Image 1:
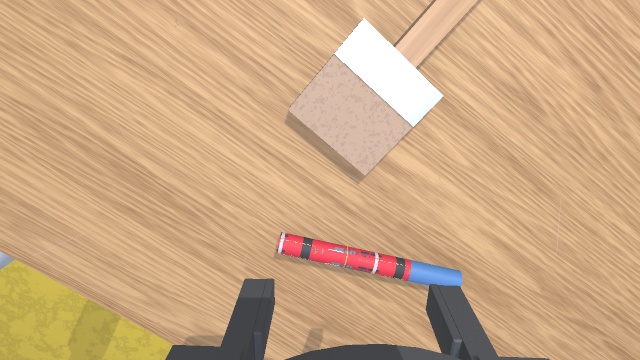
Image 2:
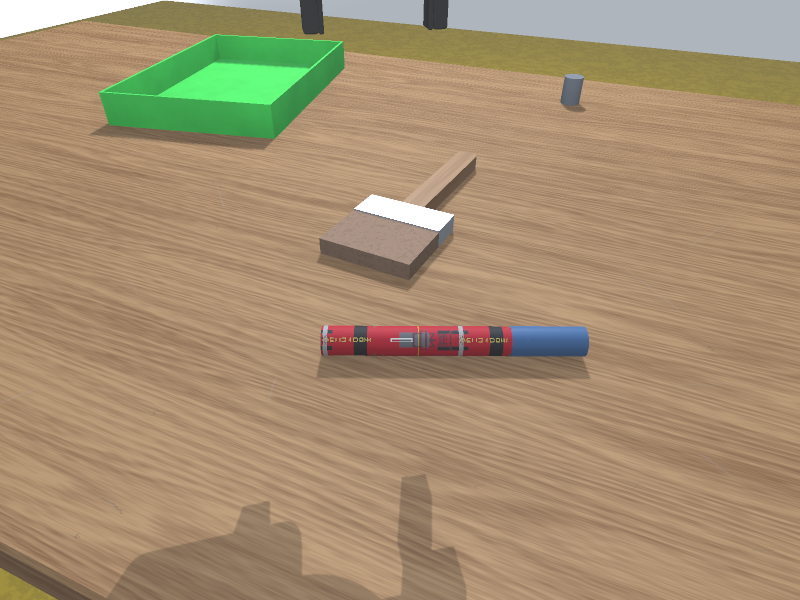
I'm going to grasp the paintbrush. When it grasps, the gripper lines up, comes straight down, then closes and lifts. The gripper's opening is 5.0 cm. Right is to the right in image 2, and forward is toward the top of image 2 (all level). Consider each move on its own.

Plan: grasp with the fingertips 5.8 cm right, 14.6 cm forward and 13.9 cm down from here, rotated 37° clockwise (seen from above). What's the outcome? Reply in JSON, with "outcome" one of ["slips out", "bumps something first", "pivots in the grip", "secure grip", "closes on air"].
{"outcome": "secure grip"}

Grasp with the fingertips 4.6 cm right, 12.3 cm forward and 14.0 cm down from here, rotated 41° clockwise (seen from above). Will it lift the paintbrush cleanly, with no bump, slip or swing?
Yes

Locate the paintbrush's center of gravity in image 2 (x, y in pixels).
[408, 215]

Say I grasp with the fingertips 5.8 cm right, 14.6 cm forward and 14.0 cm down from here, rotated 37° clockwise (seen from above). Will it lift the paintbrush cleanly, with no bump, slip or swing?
Yes.

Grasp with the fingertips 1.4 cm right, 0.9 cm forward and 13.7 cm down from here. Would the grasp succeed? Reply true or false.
false

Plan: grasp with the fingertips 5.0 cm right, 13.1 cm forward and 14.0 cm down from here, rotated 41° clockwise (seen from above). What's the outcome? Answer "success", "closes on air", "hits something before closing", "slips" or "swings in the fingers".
success

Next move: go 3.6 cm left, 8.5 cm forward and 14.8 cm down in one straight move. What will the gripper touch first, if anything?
The paintbrush

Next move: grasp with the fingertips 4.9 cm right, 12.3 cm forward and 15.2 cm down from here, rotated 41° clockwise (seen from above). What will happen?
A finger hits the table on the way in.

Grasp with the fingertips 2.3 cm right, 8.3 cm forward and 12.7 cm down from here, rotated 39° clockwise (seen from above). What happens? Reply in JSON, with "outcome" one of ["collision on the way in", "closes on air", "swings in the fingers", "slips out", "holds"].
{"outcome": "closes on air"}

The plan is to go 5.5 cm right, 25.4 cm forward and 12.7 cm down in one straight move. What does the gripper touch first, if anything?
Nothing

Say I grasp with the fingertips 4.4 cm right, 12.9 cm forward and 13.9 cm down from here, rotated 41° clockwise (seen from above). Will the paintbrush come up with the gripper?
Yes

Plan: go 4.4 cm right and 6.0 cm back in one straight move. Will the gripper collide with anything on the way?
No

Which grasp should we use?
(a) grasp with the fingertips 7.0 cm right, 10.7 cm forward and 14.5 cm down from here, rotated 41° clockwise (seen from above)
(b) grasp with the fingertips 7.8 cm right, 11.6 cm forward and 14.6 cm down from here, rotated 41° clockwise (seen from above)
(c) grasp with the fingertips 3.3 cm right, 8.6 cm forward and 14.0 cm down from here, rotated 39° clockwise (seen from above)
(c)
